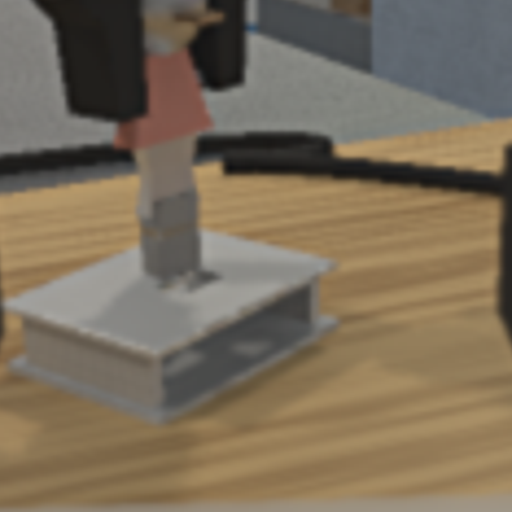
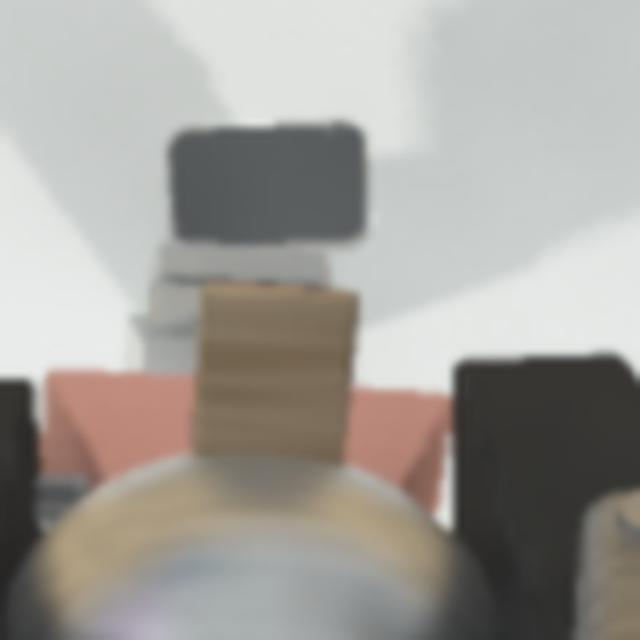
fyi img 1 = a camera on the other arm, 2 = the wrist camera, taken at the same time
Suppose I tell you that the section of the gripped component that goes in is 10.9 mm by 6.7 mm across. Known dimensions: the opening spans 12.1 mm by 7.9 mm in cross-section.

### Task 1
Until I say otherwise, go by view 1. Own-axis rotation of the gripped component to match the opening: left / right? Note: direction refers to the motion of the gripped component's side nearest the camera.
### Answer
right

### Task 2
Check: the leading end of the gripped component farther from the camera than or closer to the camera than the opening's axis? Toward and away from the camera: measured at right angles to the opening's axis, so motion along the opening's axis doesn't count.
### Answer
farther

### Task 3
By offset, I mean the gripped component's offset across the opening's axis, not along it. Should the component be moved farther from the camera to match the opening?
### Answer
No

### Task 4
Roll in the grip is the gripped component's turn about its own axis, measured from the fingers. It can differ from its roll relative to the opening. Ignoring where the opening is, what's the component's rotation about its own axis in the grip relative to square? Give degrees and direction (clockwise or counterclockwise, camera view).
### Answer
6.4° clockwise

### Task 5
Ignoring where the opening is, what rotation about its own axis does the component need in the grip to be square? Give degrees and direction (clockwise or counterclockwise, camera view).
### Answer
6.4° counterclockwise

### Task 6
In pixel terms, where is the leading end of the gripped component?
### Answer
(172, 269)

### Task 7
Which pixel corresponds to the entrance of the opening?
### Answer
(189, 281)

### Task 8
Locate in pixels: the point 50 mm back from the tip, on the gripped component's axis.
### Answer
(156, 16)

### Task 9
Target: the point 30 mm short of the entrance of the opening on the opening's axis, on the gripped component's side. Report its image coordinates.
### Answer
(181, 131)

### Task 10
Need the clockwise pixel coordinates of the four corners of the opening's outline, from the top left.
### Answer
(154, 286), (195, 268), (225, 275), (184, 295)

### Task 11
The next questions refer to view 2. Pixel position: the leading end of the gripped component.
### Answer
(238, 295)

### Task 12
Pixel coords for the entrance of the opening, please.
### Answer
(269, 189)

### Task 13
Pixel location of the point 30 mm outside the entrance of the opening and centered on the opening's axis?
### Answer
(283, 331)

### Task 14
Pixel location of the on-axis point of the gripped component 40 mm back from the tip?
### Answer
(247, 538)

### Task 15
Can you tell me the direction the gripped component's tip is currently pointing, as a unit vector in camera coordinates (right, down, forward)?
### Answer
[0.03, -0.39, 0.92]

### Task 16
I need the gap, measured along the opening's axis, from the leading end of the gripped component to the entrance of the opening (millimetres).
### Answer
0 mm

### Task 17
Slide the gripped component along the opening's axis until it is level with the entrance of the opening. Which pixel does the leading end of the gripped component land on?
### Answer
(238, 293)

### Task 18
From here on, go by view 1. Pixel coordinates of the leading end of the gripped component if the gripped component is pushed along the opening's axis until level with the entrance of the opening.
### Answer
(172, 271)

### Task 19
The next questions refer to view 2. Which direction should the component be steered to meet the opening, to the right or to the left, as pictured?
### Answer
It should be steered to the right.
